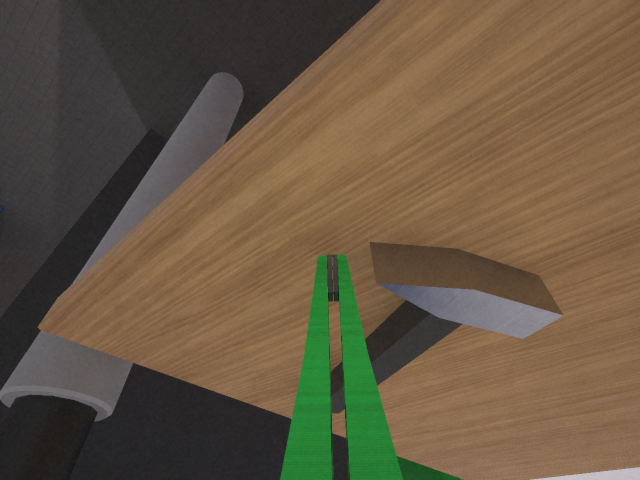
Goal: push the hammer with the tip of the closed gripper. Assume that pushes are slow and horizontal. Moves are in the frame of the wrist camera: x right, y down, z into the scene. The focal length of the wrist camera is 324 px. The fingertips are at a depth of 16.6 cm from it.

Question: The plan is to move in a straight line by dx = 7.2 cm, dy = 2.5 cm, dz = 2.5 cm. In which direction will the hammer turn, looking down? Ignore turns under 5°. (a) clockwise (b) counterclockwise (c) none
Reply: c

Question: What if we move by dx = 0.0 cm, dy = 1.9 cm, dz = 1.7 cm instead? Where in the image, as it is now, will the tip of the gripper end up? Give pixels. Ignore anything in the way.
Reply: (330, 290)
